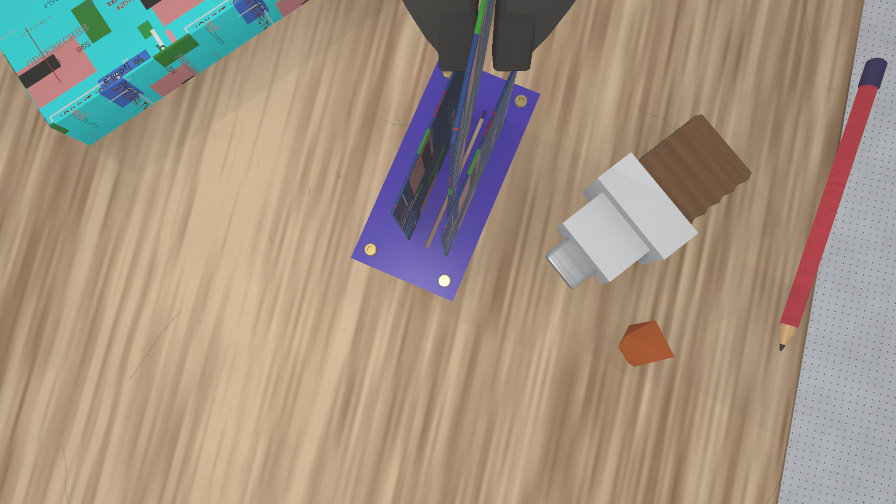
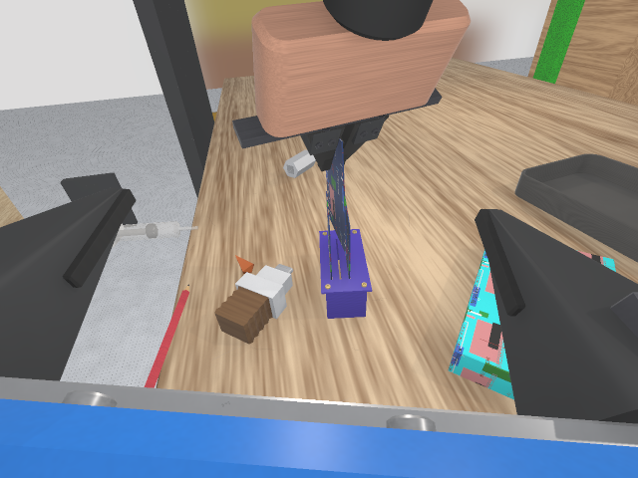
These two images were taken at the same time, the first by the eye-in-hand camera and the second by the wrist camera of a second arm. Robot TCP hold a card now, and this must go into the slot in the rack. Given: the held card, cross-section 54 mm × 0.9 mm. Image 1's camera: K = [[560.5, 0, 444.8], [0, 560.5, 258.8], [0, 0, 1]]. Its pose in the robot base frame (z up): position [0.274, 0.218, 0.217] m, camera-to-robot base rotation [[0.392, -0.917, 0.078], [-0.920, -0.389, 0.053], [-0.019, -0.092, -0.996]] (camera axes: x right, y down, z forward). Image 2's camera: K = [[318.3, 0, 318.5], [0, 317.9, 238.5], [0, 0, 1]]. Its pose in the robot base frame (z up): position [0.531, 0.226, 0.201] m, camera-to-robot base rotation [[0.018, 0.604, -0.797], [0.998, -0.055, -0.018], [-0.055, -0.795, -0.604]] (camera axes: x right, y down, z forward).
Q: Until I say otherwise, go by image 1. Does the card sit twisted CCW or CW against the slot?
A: It sits twisted 11° CCW.

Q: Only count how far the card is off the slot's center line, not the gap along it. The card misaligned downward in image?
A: No

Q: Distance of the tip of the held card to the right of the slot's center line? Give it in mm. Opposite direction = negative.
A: 3.2

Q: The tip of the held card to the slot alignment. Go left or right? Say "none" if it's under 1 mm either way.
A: left

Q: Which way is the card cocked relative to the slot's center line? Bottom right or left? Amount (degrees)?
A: 1° left

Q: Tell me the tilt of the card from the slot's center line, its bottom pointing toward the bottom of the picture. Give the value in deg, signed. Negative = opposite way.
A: -1

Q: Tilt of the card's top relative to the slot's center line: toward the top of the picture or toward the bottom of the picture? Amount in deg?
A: 1° down

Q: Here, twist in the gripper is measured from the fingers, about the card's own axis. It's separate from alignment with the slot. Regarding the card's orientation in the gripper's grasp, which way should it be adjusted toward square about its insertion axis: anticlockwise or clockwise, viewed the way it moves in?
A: Anticlockwise
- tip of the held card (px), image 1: (466, 136)
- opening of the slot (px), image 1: (456, 178)
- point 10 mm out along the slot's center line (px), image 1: (456, 171)
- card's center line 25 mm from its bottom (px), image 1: (470, 108)
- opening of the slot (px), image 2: (338, 257)
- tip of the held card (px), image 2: (337, 235)
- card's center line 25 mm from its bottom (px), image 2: (336, 208)
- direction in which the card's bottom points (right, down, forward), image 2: [0.08, 0.80, 0.59]
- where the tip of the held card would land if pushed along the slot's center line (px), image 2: (338, 262)
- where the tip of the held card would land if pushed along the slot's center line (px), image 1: (465, 161)
